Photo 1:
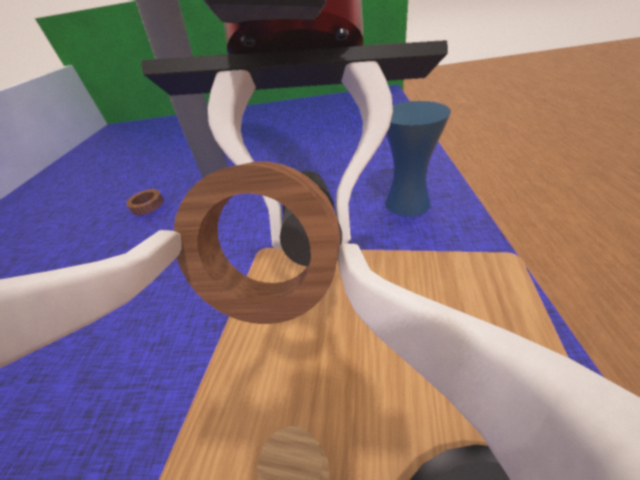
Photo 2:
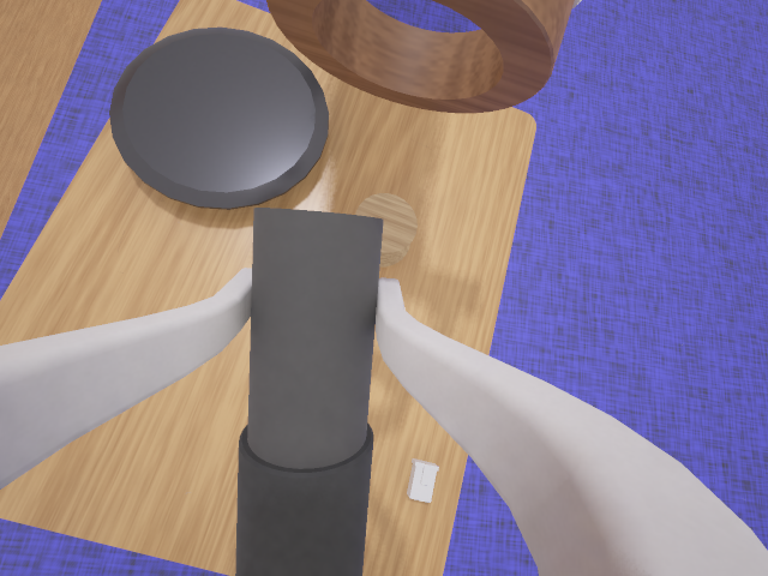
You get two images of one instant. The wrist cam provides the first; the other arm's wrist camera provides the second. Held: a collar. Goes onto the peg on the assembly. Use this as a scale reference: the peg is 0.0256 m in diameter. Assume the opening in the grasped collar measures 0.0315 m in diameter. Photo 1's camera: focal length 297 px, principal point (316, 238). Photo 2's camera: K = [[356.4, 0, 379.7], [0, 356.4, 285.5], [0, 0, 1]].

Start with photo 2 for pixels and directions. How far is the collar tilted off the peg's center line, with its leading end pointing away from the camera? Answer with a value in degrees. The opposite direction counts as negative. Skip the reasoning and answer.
+2

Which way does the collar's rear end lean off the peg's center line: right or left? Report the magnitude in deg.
10° right

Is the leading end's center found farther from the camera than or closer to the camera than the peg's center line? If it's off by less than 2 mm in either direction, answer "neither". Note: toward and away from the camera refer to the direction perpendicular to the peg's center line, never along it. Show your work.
Photo 2: leading end at (406, 56), peg at (320, 214)
Photo 1: leading end at (266, 237), peg at (311, 238)
Let g be the gap along the axis, d the offset away from photo 2's camera, and s the offset to the right in photo 2
s ≈ 13.6 mm
In photo 2 it looks 26.6 mm out along the axis: 1.0 g - 0.04 d = 26.6
In photo 1 it looks -1.6 mm out along the axis: 0.33 g + 0.94 d + 0.01 s = -1.6
Solving: g = 26.2 mm, d = -11.0 mm
Answer: Closer

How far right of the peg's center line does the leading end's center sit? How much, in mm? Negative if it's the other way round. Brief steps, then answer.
Leading end at (406, 56), peg at (320, 214)
Gap along the axis ≈ 26.1 mm
Pushed straight on, it lands at (393, 218)
Its miss has a component of 72.4 px right
Scale that way ≈ 5.32 px/mm
Offset = 72.4 / 5.32 = 13.6 mm
Answer: +13.6
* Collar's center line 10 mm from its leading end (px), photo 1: (256, 248)
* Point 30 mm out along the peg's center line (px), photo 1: (314, 270)
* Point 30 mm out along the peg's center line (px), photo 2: (329, 54)
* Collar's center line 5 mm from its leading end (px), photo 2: (414, 24)
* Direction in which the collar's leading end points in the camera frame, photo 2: [-0.25, 0.96, 0.15]
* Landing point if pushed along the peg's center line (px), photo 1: (273, 215)

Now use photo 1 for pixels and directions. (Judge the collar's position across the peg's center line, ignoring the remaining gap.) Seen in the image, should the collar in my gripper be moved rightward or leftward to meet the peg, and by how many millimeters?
Rightward, 15.6 mm

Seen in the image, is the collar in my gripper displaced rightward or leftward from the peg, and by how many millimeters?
Leftward, 15.6 mm

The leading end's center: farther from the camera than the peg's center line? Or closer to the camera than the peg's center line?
Closer
